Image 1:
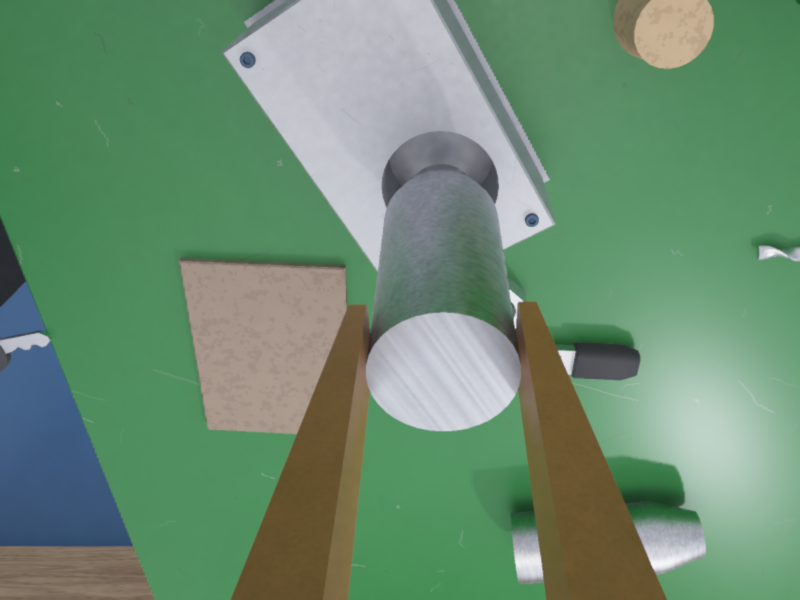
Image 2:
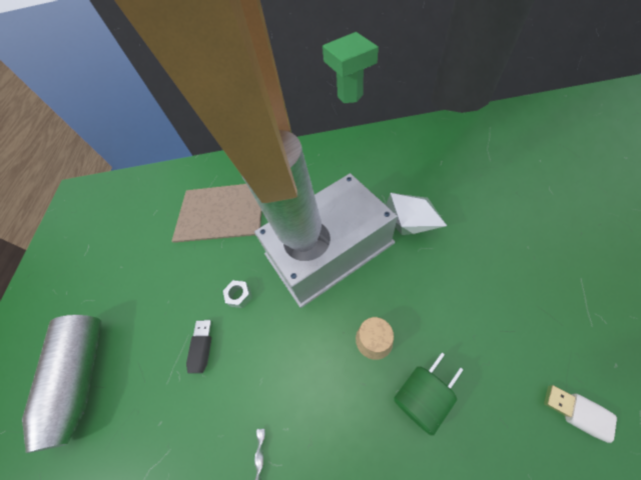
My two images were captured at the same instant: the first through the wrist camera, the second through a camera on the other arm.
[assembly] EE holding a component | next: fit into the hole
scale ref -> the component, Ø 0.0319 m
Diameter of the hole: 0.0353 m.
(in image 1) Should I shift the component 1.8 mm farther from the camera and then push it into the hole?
Not yet. That move goes the wrong way. Tilt the component's back end 3° closer to the camera, pivoting on its tip. Move the component 1.8 mm closer to the camera. Then guide it straight in.
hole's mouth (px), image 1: (439, 188)
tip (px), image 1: (440, 194)
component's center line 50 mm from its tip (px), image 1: (441, 286)
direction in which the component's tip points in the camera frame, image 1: [0.04, -0.57, 0.82]
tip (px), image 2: (304, 239)
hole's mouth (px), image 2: (306, 239)
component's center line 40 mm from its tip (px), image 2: (290, 207)
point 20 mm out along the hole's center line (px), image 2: (302, 224)
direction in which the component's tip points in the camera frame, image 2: [0.17, 0.48, 0.86]
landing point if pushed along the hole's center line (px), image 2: (304, 240)
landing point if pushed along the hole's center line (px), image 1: (440, 193)
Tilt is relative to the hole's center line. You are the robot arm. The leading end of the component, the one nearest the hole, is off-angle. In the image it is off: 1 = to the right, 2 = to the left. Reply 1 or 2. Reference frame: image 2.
1
